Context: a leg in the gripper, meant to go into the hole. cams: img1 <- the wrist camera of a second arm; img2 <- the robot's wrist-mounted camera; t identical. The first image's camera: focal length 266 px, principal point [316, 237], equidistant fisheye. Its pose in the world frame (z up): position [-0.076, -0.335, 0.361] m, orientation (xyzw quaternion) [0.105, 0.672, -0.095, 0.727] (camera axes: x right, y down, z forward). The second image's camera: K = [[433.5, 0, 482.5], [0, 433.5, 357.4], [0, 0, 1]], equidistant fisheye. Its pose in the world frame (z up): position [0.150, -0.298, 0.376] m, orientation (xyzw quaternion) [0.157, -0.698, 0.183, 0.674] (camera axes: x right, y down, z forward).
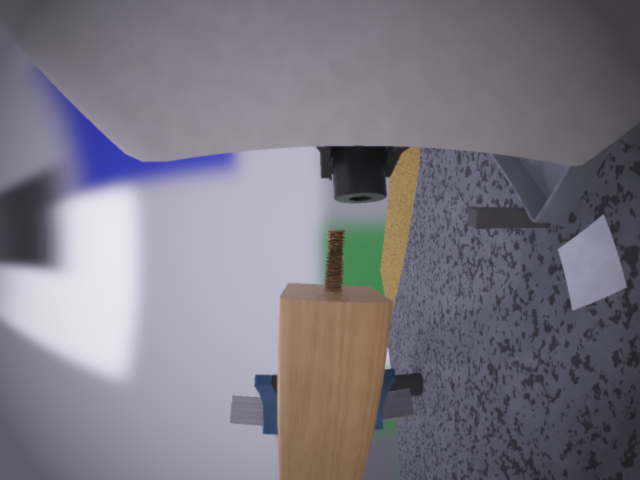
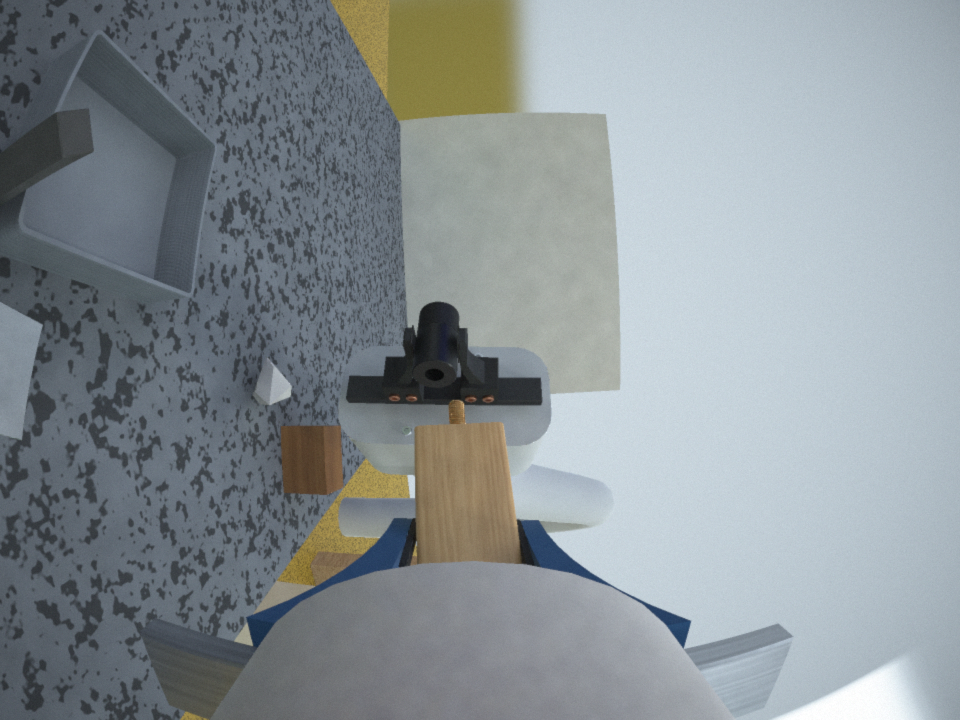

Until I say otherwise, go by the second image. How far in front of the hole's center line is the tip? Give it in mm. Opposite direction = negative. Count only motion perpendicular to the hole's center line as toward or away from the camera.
-4

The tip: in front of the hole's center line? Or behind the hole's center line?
behind

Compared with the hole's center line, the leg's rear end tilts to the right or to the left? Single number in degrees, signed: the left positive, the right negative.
-4.7

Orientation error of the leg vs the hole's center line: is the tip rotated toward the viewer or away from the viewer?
away

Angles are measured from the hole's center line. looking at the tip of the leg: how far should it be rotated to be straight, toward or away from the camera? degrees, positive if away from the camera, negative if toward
-1.6°
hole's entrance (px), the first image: [360, 198]
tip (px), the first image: [336, 230]
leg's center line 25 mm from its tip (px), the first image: [331, 312]
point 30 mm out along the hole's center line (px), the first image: [363, 292]
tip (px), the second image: [456, 404]
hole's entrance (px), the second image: [434, 374]
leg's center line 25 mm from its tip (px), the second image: [460, 462]
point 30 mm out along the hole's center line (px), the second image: [429, 443]
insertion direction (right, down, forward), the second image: [-0.01, -0.76, 0.65]
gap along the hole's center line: 10 mm
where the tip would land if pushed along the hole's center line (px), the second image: [456, 382]
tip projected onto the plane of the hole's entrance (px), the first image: [335, 196]
